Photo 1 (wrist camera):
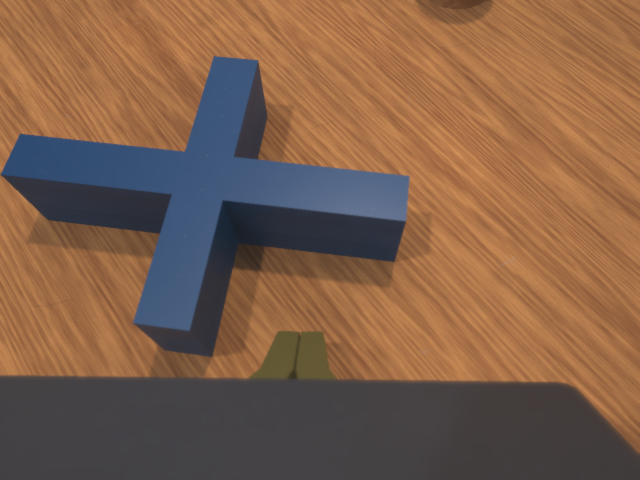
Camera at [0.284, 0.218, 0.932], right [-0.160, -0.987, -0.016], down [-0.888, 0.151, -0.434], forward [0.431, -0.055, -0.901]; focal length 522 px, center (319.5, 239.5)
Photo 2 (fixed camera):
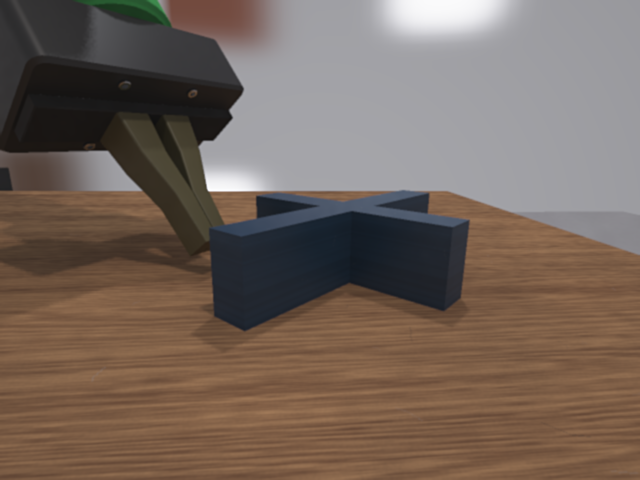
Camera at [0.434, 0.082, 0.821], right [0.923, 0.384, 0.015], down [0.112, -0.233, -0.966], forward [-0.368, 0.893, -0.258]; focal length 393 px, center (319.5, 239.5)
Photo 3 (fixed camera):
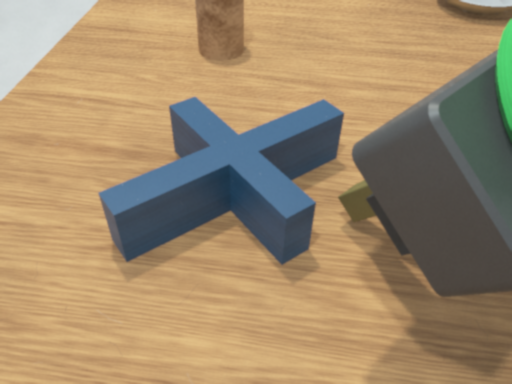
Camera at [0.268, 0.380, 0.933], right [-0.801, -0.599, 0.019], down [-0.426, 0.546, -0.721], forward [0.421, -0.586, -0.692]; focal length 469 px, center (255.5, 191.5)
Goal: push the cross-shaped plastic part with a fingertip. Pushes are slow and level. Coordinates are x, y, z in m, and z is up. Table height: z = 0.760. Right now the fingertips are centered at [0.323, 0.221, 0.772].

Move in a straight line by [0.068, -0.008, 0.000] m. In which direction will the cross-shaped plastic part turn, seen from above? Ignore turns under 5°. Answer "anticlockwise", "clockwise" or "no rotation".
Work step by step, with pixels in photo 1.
The push goes from [300, 353] to [295, 166].
In photo 1, it goes mostly up.
The center of mass is at [213, 199]. Projected to the push's height, it's at [215, 205].
The push's line passes right of the center of mass.
Pushing up, right of the center of mass, turns it counterclockwise.
Answer: anticlockwise
